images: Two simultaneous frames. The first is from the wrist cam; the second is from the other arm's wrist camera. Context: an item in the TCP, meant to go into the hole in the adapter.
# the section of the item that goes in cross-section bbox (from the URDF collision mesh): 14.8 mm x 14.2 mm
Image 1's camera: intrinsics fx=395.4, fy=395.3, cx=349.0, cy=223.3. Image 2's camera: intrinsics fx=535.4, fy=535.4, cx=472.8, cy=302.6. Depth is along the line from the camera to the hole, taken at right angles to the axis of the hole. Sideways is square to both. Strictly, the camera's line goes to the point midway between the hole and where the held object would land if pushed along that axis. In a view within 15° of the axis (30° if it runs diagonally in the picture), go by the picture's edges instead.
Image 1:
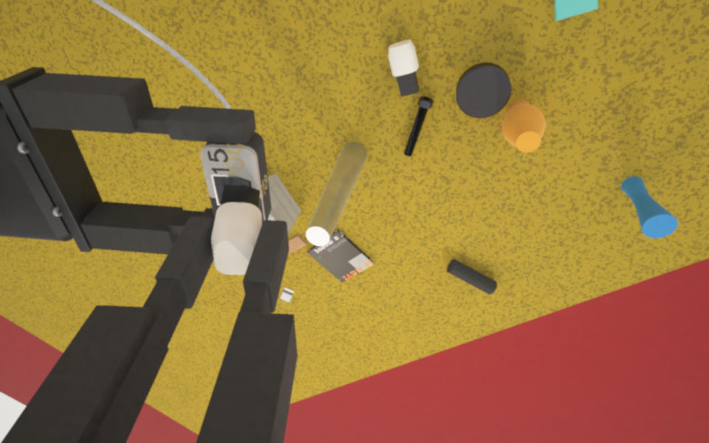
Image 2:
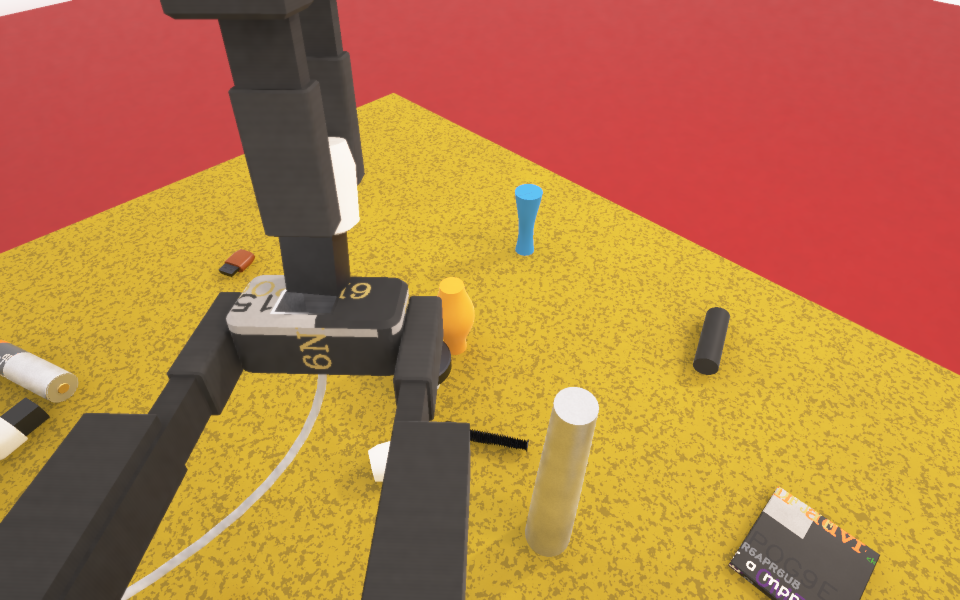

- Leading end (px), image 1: (242, 198)
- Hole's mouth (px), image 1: (233, 191)
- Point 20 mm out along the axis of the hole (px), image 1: (219, 218)
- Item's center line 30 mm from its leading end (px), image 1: (236, 244)
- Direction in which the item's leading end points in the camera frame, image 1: [-0.13, -0.63, 0.77]
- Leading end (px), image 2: (323, 283)
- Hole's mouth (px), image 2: (310, 295)
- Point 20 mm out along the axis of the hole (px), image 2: (296, 229)
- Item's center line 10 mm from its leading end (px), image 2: (319, 248)
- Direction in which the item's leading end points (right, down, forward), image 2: [-0.02, 0.90, 0.44]
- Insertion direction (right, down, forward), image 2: [0.00, 0.81, 0.59]
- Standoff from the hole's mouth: 1.4 mm
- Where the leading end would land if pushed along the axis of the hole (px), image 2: (324, 287)
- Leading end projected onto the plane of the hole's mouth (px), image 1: (243, 196)
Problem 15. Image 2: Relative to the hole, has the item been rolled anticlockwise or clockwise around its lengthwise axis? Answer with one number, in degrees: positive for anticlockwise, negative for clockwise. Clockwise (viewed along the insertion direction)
-7.2
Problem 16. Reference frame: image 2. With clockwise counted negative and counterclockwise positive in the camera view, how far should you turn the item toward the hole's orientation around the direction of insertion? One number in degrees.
+7.2°
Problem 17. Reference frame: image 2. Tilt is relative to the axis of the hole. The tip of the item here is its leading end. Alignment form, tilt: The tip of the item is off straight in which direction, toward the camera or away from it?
The tip is off straight by 9.0° toward the camera.
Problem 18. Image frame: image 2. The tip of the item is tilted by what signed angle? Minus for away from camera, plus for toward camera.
+9.0°
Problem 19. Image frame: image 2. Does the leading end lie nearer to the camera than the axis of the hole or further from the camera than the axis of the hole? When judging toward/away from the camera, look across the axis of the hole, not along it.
Further
